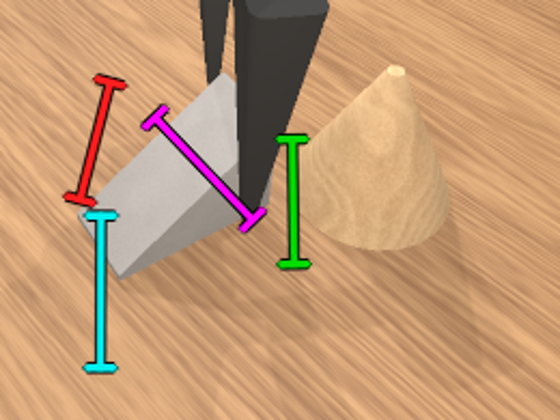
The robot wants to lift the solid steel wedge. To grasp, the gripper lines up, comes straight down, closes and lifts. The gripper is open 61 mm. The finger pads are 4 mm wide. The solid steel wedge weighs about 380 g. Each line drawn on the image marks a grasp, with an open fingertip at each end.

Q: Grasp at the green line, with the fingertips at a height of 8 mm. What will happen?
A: The fingers miss it, and close on air.
